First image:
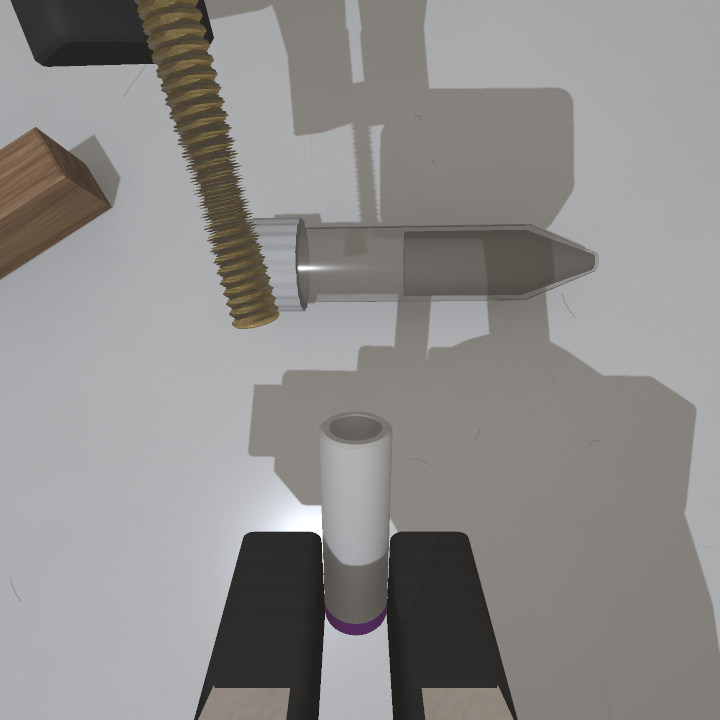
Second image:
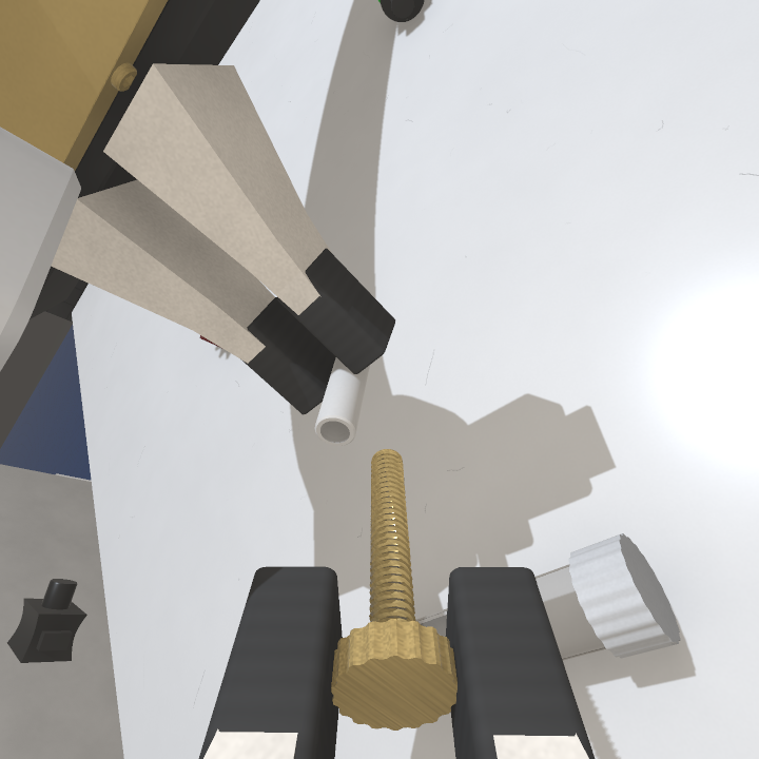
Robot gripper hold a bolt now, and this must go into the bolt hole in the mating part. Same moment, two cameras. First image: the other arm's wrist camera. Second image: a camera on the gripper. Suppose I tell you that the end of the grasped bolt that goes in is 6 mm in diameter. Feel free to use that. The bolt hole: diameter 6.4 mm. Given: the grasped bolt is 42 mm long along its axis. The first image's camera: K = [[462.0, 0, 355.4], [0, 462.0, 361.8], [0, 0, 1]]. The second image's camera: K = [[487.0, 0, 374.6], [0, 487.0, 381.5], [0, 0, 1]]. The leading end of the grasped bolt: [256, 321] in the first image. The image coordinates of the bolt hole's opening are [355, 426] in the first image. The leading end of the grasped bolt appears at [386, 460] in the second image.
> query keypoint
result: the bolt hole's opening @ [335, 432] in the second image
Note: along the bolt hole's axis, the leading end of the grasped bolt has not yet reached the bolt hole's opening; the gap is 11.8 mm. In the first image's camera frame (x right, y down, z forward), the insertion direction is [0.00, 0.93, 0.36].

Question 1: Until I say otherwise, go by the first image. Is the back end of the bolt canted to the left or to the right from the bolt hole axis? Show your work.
Tip at [256, 321]
30 mm back along its center line: [175, 32]
If it were straight, that would be at [233, 28]
The difference has a component of 58.0 px to the left
At about 10.47 px/mm, that's 58.0 / 10.47 = 5.5 mm
Its back end leans asin(5.5 / 30) = 11° that way, so its tip points to the right
Answer: Left
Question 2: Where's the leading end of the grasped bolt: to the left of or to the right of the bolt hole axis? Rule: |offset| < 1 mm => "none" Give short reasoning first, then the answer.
Tip at [256, 321], bolt hole at [355, 426]
Gap along the axis ≈ 11.8 mm
Pushed straight in, it lands at [263, 407]
Its miss has a component of 90.9 px to the left
Scale that way ≈ 7.95 px/mm
Offset = 90.9 / 7.95 = 11.4 mm
Answer: Left
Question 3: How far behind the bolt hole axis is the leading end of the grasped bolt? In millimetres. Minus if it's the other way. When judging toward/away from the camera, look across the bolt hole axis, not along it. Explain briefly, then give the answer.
The first image: tip at [256, 321], bolt hole at [355, 426]
The second image: tip at [386, 460], bolt hole at [335, 432]
Let g be the gap along the axis, d the offset away from the first image's camera, and s the offset to the right in the first image
s ≈ -11.4 mm
In the first image it looks 12.8 mm out along the axis: 0.87 g + 0.48 d + 0.06 s = 12.8
In the second image it looks 10.7 mm across the axis (right is positive): 0.91 d - 0.42 s = 10.7
Solving: g = 11.9 mm, d = 6.5 mm
Answer: 6.5
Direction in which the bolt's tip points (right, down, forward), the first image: [0.18, 0.91, 0.38]
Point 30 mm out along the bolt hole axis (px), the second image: [303, 556]
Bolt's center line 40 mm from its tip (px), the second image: [394, 677]
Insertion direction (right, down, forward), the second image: [0.11, -0.60, 0.79]
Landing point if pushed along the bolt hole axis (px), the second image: [392, 418]
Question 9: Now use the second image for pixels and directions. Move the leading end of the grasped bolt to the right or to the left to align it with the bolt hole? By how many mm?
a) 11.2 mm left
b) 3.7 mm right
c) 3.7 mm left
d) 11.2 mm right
a
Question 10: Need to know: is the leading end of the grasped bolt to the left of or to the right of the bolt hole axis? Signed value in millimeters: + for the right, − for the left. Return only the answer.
11.2
